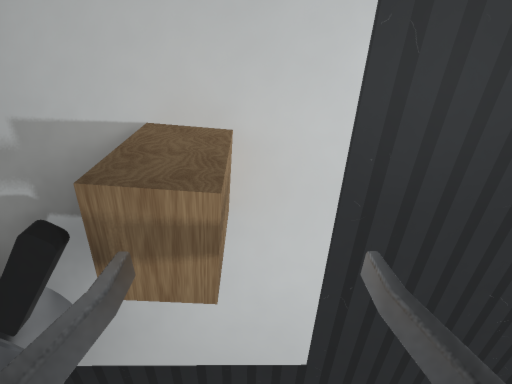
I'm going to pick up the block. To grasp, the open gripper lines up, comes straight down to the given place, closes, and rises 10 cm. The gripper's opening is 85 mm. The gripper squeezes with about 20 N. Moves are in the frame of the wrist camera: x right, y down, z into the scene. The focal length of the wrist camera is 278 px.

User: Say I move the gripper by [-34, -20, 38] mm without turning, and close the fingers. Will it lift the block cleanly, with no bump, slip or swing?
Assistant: Yes

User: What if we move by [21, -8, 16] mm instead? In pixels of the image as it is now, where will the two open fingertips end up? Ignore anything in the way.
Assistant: [199, 235] and [398, 235]

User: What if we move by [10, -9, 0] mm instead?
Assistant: [161, 240] and [390, 240]
